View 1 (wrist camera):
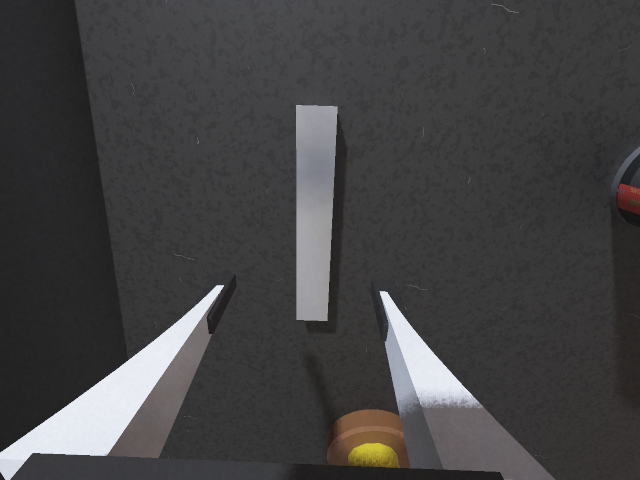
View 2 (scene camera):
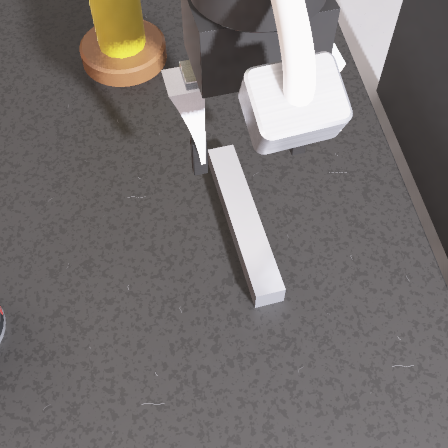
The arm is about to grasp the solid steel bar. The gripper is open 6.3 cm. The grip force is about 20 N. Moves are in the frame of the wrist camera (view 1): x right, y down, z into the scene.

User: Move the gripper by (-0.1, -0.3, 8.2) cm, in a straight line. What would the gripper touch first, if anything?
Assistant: Nothing

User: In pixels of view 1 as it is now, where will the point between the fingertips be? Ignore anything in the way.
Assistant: (307, 263)

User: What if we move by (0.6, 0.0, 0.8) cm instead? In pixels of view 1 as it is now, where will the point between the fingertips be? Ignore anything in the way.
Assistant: (317, 280)

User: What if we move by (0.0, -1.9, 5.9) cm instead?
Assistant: (309, 241)
